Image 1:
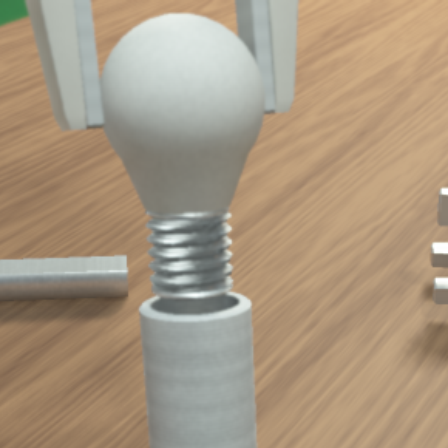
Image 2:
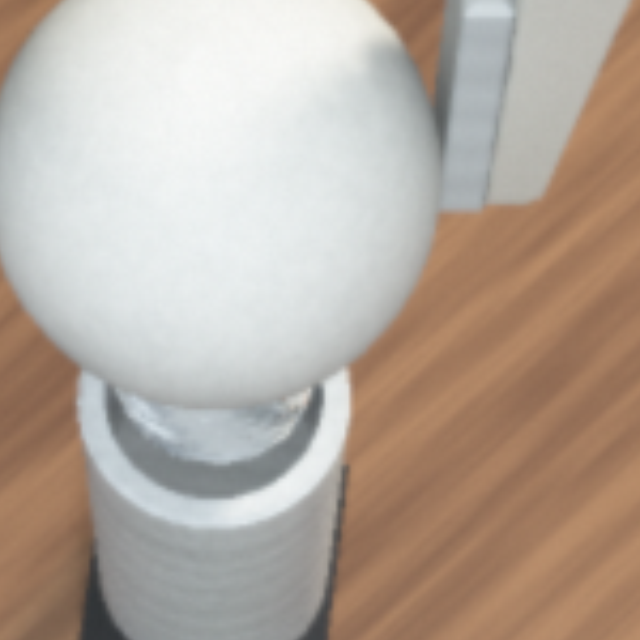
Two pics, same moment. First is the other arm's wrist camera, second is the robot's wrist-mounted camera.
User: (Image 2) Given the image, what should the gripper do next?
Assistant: Move the grasped light bulb 1 mm nearer to the camera. Then push it straight in.

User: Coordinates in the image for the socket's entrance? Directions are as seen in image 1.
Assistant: (195, 303)

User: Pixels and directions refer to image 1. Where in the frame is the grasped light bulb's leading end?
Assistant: (192, 290)

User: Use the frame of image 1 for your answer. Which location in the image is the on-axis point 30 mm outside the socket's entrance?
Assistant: (182, 82)

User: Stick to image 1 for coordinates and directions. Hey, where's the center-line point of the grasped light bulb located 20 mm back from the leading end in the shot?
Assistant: (184, 146)

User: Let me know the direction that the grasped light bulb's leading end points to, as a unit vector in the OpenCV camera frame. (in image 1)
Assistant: [0.03, 0.92, 0.40]

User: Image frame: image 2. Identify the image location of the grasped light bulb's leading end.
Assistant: (213, 369)

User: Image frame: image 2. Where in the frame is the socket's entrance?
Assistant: (213, 395)

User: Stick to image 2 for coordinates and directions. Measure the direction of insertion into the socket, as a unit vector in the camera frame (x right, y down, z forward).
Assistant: [0.00, 0.22, 0.98]

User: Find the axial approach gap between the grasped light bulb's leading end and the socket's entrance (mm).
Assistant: 2

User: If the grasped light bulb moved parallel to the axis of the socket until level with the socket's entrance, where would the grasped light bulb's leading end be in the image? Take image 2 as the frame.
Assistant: (213, 380)

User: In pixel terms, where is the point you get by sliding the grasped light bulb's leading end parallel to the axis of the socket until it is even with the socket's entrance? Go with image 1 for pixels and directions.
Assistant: (192, 301)

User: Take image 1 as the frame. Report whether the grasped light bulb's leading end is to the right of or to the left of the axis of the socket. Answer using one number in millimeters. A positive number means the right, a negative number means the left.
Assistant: 0

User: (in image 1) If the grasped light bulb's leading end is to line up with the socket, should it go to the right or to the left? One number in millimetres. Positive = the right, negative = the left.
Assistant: 0
